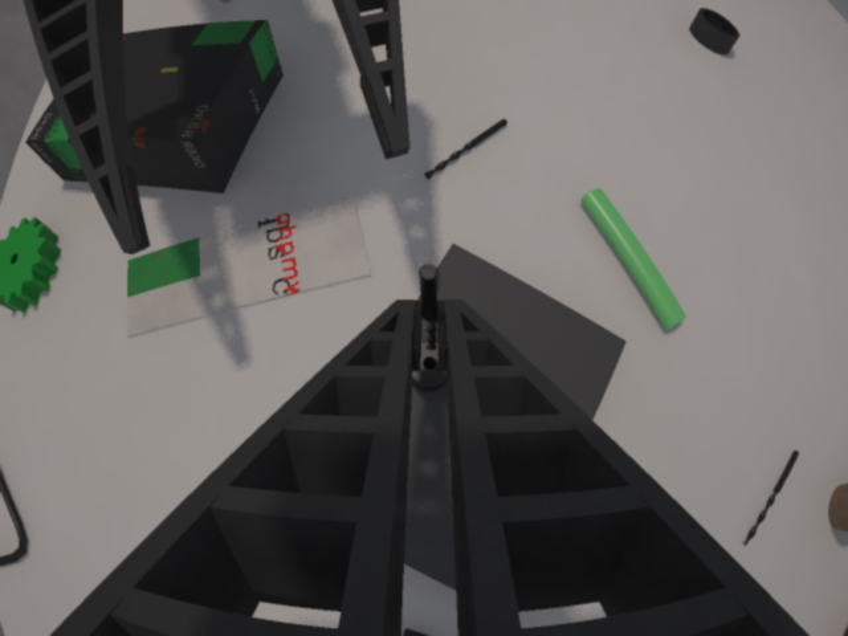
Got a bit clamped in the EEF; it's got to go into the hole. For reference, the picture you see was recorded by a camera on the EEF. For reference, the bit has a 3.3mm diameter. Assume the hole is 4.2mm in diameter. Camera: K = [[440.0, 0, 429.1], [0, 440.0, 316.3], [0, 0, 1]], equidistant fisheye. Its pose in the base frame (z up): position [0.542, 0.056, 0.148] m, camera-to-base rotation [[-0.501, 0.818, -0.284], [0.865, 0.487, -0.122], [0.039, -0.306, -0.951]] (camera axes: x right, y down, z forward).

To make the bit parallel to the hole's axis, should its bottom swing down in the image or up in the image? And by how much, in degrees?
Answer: up, 2°
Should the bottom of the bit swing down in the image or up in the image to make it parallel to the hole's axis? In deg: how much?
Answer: up, 2°
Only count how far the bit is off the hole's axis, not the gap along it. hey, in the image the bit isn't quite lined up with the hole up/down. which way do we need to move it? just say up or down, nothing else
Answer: down
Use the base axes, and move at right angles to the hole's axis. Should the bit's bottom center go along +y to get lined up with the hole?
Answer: yes
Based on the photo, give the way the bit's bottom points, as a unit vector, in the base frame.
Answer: [0.00, 0.06, -1.00]
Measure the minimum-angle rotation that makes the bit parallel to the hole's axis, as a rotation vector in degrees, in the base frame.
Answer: [-3, 0, 0]
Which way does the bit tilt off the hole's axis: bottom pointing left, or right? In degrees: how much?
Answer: right, 3°
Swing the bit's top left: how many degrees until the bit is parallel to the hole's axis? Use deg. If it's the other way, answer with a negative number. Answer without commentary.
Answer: -3
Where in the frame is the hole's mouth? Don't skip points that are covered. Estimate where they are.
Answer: (429, 363)
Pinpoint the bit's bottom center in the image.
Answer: (430, 347)
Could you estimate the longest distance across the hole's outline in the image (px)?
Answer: 14 px
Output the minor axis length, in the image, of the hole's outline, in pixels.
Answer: 14 px
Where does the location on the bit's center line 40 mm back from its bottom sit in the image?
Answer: (428, 291)
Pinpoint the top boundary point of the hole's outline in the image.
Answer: (429, 356)
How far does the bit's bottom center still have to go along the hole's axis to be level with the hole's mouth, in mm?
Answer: Can't tell exactly from nearly end-on: about 5 to 20 mm. A side view would settle it.
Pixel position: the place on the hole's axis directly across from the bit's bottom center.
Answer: (431, 355)
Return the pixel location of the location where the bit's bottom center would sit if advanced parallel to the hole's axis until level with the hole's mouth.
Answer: (429, 355)
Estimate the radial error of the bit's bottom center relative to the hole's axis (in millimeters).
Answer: 2.2 mm
